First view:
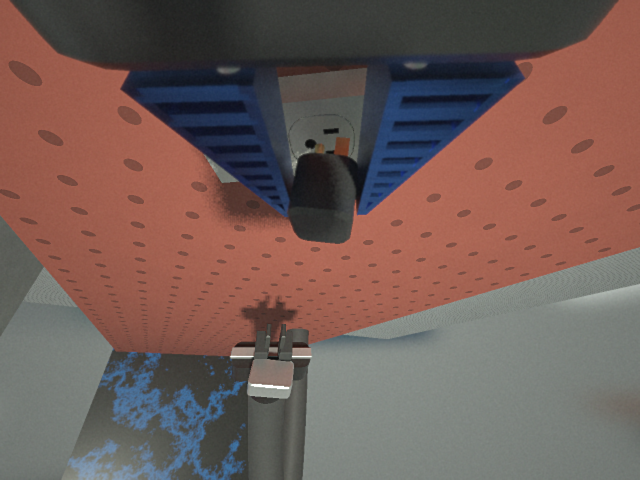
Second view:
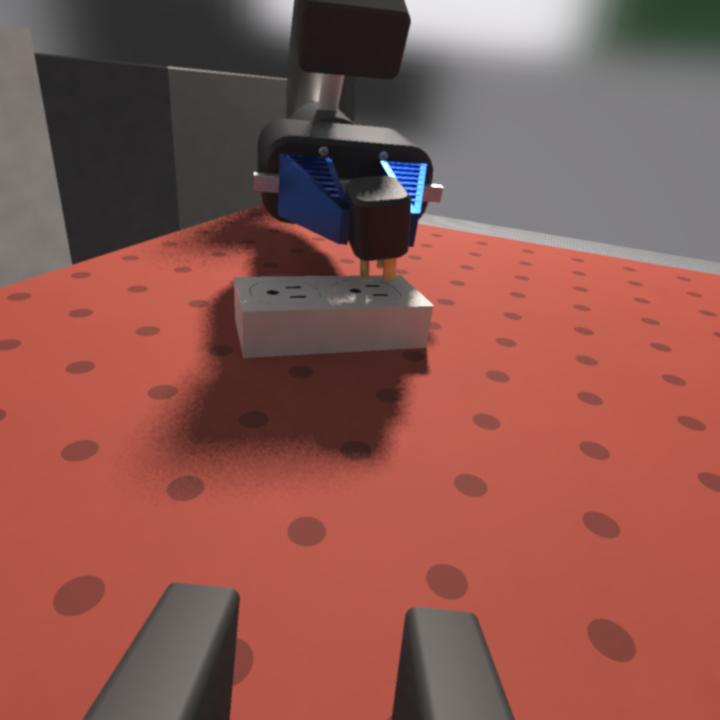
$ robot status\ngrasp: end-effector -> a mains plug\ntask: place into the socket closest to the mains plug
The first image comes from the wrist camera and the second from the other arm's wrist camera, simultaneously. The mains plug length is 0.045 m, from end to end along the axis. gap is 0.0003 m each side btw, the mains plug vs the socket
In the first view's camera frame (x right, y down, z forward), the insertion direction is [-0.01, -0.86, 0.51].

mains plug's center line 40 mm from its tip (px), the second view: (377, 197)
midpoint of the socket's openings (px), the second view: (366, 290)
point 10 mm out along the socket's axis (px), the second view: (368, 271)
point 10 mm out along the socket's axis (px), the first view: (322, 156)
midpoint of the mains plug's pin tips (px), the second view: (376, 274)
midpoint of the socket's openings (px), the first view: (322, 143)
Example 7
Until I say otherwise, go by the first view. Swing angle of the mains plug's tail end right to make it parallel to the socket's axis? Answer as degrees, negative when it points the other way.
8
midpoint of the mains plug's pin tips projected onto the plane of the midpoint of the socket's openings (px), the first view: (331, 137)
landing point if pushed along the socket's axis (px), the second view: (374, 288)
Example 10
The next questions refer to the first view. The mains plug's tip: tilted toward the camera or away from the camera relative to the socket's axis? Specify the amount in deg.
toward, 10 deg
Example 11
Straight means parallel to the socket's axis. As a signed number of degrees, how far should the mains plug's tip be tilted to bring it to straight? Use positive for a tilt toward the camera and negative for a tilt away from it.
-10°
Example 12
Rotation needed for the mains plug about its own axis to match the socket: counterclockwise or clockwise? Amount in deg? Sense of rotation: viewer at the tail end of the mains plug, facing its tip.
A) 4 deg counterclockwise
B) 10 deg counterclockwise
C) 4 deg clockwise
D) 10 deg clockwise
A
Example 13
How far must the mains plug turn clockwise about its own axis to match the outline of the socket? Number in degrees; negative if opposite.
-4
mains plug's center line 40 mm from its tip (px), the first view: (321, 220)
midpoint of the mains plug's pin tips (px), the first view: (332, 147)
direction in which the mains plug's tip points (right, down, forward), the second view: [0.01, 0.77, 0.64]
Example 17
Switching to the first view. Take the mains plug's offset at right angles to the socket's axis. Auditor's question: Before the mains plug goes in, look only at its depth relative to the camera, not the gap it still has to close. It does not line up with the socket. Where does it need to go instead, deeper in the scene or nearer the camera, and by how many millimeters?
Deeper in the scene, 3 mm
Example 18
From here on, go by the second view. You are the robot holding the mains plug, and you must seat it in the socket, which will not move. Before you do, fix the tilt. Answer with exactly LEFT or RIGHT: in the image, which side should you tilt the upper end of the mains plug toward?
RIGHT
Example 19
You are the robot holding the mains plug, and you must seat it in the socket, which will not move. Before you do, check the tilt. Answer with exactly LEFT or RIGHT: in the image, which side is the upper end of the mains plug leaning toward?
LEFT
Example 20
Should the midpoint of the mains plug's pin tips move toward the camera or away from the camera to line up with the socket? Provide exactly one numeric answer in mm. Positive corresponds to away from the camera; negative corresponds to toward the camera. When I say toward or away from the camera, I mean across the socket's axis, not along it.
-4
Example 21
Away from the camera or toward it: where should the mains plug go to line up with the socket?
Toward it
